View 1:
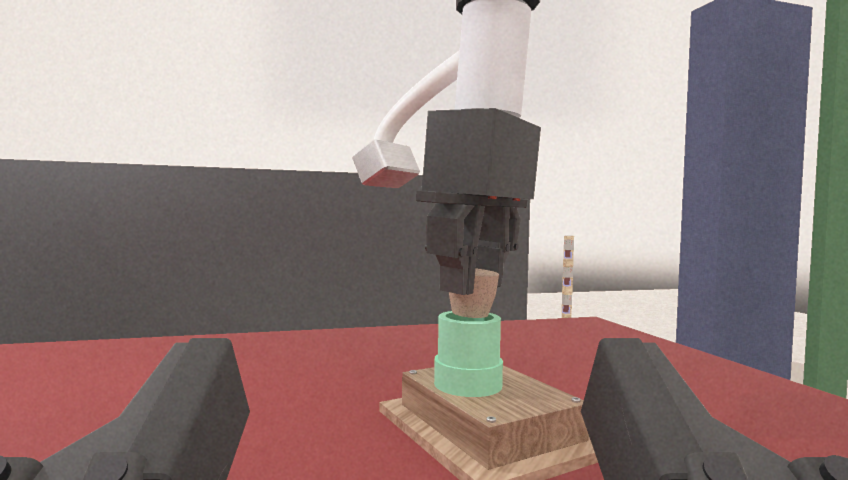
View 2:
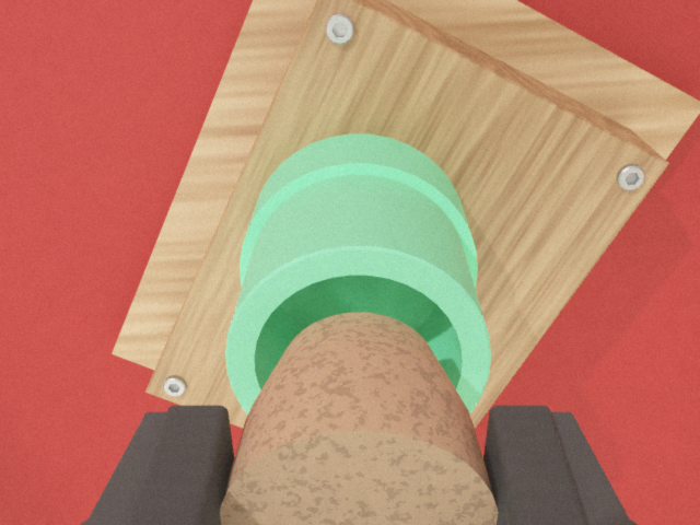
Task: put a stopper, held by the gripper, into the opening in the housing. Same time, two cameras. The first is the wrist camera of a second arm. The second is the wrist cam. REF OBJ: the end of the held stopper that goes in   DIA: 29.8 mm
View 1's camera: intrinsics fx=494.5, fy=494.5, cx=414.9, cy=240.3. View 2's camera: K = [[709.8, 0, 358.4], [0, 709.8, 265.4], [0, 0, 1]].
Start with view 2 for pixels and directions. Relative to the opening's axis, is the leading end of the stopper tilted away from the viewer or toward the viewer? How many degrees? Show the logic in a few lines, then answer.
If it were straight, the stopper would be seen about 37° from end-on
It's seen about 41° from end-on
Its tail end leans 41 - 37 = 4° away from the viewer, so its leading end points toward the viewer
So: 4 degrees toward
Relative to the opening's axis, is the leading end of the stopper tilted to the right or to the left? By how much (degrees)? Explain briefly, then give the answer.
Leading end at [358, 375]
20 mm back along its center line: [358, 485]
If it were straight, that would be at [358, 476]
The difference has a component of 0.3 px to the right
At about 8.29 px/mm, that's 0.3 / 8.29 = 0.0 mm
Its tail end leans asin(0.0 / 20) = 0° that way
So: 0 degrees
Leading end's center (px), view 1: [470, 313]
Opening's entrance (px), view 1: [469, 316]
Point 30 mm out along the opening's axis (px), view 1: [470, 269]
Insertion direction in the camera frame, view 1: [-0.02, 1.00, 0.05]
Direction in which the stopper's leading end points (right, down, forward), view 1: [-0.08, 0.99, 0.10]
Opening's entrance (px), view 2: [358, 366]
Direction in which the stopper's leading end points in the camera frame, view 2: [0.00, -0.53, 0.85]
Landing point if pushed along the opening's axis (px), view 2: [358, 367]
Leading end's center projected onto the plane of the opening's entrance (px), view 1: [469, 316]
